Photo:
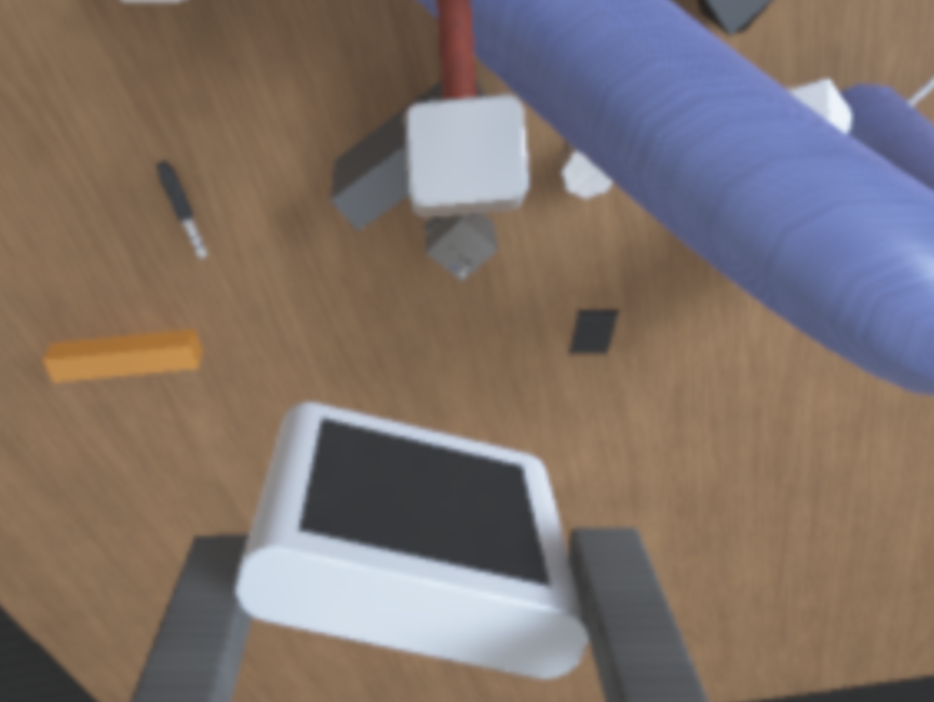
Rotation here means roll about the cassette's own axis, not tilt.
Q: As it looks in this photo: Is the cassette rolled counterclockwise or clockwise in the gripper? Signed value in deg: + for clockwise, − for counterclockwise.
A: +16.7
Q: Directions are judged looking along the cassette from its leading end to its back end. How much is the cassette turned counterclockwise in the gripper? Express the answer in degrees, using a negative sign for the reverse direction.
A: +16.7
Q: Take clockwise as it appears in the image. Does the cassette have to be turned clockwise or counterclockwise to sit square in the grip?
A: counterclockwise
